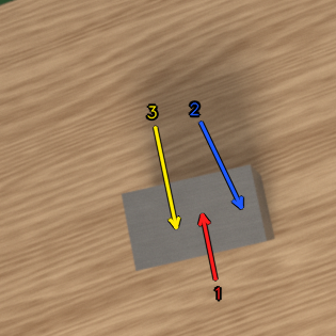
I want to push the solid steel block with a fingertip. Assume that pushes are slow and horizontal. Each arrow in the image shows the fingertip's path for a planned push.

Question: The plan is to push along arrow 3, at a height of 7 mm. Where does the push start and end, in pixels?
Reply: From [155, 127] to [176, 227]

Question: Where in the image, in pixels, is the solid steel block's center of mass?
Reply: [204, 218]

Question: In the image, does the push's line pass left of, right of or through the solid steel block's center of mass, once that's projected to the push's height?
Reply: Left of it

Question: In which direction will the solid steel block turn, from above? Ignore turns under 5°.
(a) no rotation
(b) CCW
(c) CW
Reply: b
